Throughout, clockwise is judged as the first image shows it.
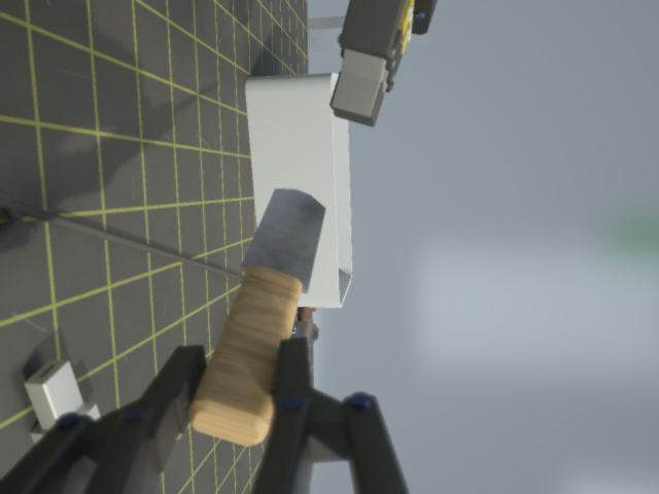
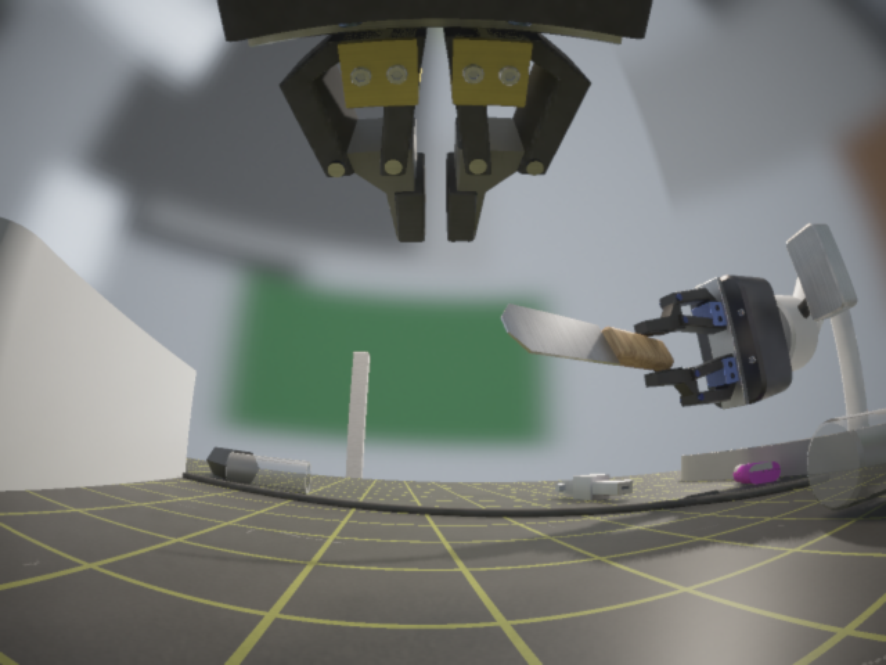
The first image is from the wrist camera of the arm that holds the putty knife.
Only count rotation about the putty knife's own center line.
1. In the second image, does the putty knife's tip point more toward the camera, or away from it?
toward
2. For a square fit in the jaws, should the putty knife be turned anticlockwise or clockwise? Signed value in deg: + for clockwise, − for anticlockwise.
-25
